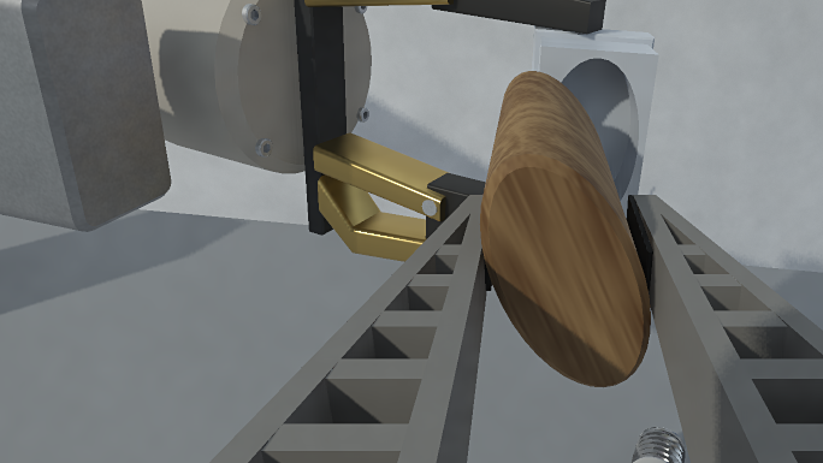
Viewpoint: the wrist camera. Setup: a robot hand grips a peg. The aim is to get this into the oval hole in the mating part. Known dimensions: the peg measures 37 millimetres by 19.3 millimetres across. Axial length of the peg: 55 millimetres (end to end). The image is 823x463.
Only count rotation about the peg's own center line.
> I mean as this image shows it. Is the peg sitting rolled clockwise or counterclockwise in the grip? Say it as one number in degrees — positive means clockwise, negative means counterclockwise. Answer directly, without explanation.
-22

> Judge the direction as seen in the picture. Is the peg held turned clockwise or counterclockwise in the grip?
counterclockwise

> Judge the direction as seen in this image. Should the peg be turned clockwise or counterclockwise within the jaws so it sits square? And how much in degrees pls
22° clockwise

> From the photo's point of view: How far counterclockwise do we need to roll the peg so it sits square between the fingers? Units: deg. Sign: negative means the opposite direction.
-22
